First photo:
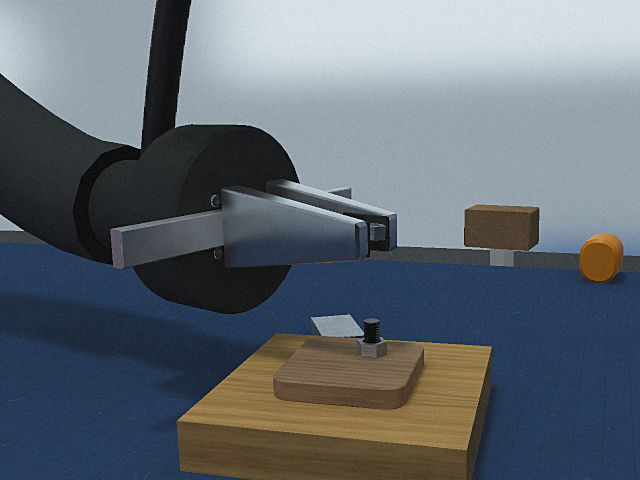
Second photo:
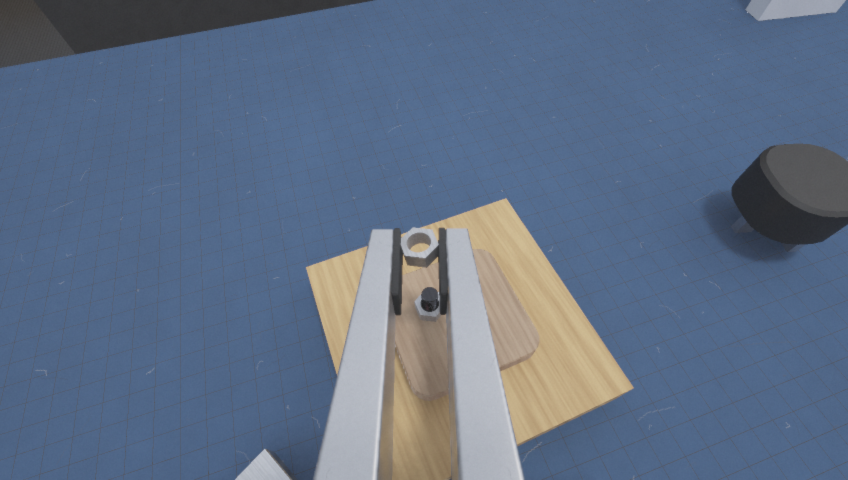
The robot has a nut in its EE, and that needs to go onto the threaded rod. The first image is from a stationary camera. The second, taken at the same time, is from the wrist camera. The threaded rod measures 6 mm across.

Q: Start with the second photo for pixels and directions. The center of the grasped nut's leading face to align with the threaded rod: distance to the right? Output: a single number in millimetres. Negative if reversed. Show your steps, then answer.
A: Lower end at (420, 253), threaded rod at (429, 294)
Gap along the axis ≈ 29.8 mm
Pushed straight on, it lands at (422, 298)
Its miss has a component of 7.2 px to the left
Scale that way ≈ 2.91 px/mm
Offset = 7.2 / 2.91 = 2.5 mm
Answer: 2.5

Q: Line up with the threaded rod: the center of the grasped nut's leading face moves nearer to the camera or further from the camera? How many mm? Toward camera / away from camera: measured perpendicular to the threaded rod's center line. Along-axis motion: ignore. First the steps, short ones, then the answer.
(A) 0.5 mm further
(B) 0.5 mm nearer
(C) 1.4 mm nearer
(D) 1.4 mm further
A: The second photo: lower end at (420, 253), threaded rod at (429, 294)
The first photo: lower end at (370, 238), threaded rod at (371, 320)
Let g be the gap along the axis, d the offset away from the second photo's camera, and s the offset to the right in the second photo
s ≈ -2.5 mm
In the second photo it looks 11.5 mm out along the axis: 0.43 g + 0.9 d + 0.02 s = 11.5
In the first photo it looks 29.4 mm out along the axis: 0.96 g - 0.16 d - 0.24 s = 29.4
Solving: g = 29.8 mm, d = -1.4 mm
Answer: D
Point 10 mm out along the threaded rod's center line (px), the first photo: (370, 294)
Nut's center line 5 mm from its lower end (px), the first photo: (371, 224)
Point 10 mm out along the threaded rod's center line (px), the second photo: (429, 280)
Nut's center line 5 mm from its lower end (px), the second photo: (418, 242)
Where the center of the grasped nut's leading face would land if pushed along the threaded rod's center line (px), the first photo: (371, 318)

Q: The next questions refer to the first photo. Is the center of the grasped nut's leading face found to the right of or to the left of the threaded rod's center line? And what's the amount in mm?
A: Right, 0.1 mm
